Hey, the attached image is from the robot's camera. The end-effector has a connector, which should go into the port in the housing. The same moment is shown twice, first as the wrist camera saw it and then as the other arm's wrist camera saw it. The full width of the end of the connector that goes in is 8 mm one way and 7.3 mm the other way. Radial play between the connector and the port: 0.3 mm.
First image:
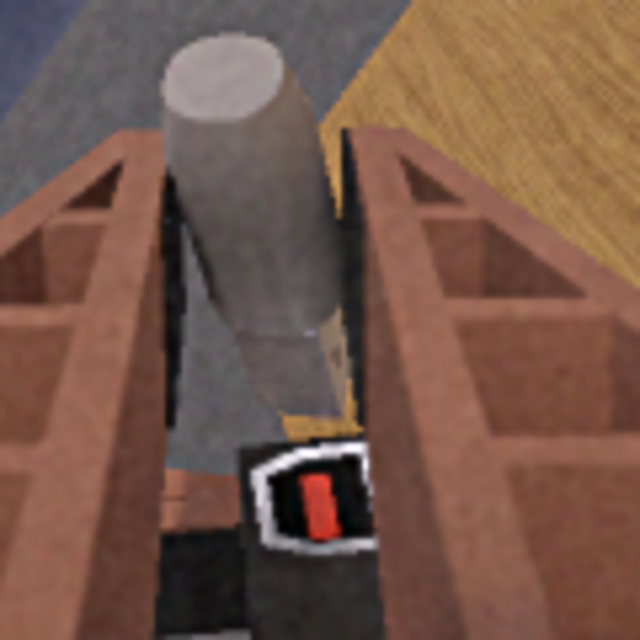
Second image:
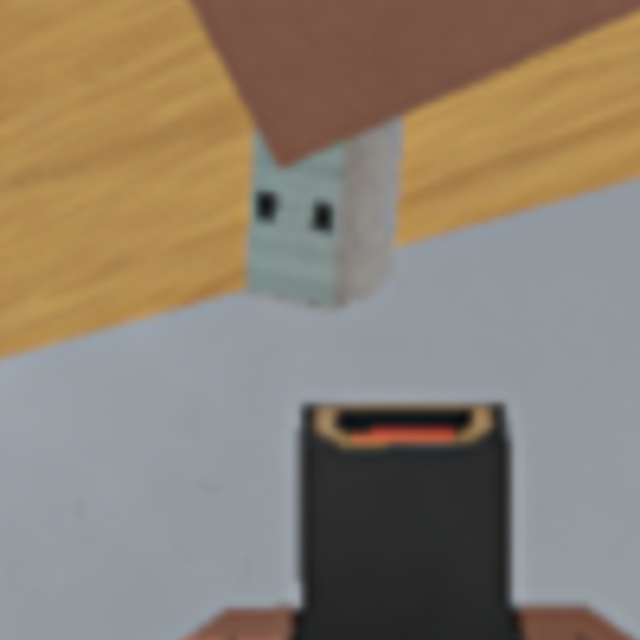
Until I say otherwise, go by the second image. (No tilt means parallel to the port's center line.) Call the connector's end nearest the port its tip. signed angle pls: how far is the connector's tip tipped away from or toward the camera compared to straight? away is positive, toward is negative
+8.8°

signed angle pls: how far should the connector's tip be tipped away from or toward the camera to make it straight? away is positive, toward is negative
-8.8°

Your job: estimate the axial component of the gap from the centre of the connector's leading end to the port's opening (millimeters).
8.7 mm

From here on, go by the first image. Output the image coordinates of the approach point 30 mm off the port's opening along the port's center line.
[311, 236]

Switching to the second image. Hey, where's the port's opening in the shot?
[403, 424]

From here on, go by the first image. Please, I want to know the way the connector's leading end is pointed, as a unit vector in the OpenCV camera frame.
[0.19, 0.66, 0.72]

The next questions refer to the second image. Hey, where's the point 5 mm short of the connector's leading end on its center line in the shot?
[315, 207]

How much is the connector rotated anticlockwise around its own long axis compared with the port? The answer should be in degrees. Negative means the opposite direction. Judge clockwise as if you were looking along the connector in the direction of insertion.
-18.8

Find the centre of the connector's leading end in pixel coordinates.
[310, 286]

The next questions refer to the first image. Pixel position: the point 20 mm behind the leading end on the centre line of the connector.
[262, 219]

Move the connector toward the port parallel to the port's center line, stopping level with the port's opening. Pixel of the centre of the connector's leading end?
[309, 446]

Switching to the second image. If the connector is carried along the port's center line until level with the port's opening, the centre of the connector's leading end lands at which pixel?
[313, 426]

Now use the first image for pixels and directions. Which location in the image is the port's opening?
[320, 499]

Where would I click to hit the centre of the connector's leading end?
[306, 376]

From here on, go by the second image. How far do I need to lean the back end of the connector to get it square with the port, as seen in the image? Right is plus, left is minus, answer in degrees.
-4.8°

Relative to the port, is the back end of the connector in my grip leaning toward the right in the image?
Yes

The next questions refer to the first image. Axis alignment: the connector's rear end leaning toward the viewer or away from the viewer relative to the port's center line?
Toward

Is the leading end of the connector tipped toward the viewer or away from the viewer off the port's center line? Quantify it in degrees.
Away, 6.0°
